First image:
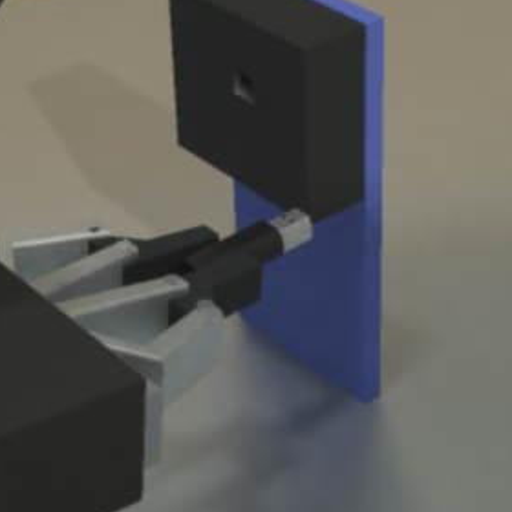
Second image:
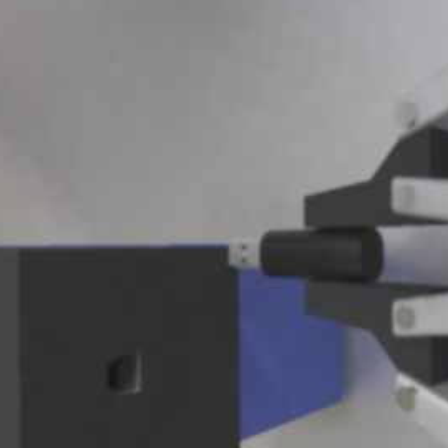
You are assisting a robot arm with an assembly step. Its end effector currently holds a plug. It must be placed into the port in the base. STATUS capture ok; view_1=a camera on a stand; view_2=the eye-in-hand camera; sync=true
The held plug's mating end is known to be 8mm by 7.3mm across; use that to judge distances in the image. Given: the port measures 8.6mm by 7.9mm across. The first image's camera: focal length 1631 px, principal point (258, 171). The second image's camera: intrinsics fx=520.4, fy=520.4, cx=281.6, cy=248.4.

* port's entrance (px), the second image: (124, 375)
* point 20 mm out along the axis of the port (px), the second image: (180, 392)

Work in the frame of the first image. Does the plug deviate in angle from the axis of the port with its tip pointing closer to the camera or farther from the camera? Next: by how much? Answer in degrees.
1° closer

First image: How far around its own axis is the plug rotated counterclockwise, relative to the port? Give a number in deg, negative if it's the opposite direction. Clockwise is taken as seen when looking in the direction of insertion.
0
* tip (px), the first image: (303, 222)
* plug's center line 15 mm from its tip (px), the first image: (263, 241)

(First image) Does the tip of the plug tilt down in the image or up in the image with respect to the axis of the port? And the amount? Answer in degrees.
1° up

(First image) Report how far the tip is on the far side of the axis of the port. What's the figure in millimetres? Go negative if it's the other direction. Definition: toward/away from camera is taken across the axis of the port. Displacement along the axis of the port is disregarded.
-0.4
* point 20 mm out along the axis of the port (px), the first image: (189, 108)
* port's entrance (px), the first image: (243, 86)
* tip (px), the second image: (238, 253)
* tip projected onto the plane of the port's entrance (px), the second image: (237, 253)
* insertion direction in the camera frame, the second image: [-0.74, 0.00, 0.67]
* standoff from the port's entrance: 0.2 mm
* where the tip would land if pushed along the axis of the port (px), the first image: (303, 221)

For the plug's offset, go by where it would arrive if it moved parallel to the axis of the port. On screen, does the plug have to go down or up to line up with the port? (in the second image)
Down
